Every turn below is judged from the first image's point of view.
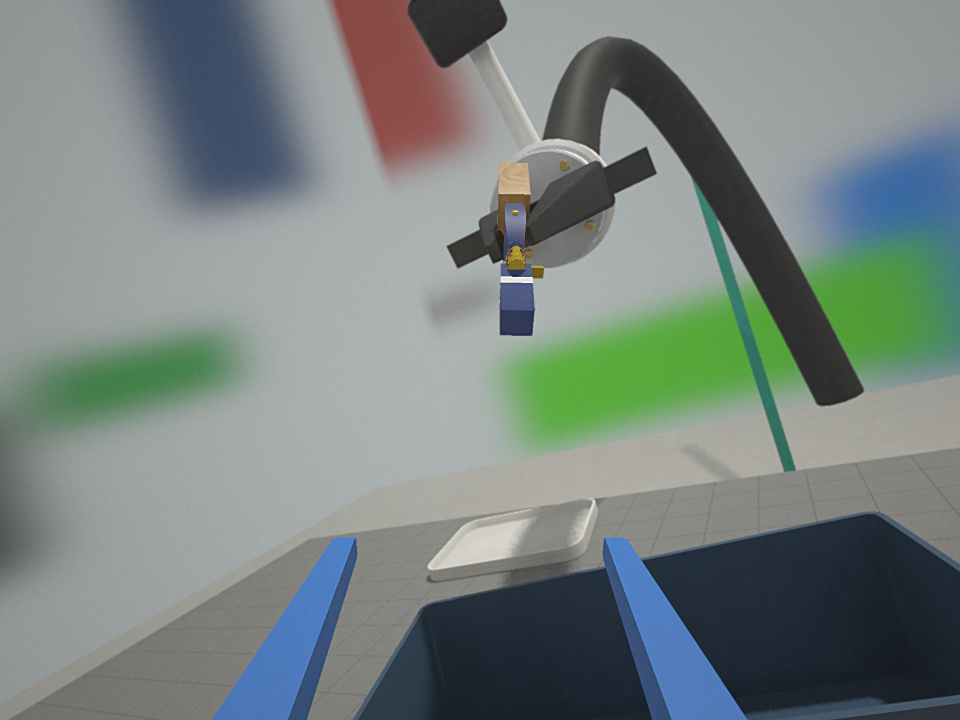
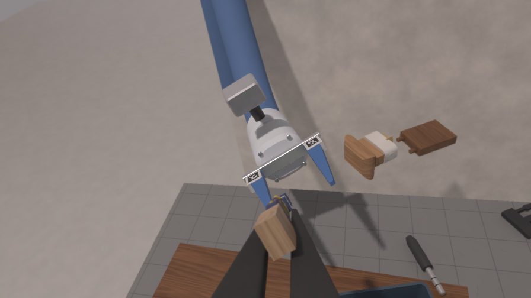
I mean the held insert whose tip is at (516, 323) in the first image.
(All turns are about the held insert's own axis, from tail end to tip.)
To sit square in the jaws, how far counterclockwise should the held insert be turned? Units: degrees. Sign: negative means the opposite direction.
30
